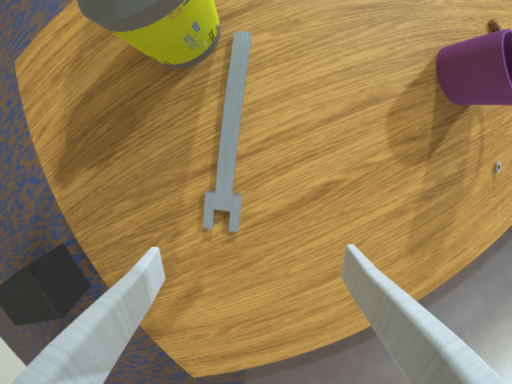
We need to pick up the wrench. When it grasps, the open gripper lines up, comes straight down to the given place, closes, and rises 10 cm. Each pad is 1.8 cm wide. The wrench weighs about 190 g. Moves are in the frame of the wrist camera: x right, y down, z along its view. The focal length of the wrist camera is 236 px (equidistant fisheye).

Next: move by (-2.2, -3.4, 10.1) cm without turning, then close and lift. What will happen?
It's held firmly, and lifts cleanly.

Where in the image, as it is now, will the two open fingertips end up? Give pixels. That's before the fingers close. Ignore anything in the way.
(182, 190) and (277, 189)
